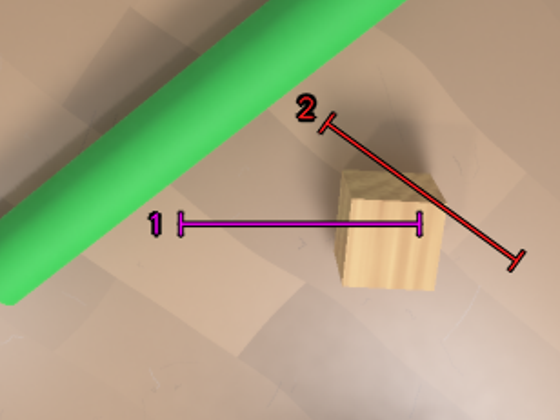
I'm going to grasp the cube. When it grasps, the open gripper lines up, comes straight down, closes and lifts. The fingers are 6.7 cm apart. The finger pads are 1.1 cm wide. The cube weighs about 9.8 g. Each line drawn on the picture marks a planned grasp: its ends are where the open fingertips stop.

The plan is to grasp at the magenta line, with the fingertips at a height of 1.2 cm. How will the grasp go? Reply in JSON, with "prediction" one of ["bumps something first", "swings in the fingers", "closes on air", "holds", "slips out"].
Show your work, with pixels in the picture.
Open fingertips: (180, 223) and (419, 224)
Way in: a finger hits the cube at (430, 223).
Answer: {"prediction": "bumps something first"}
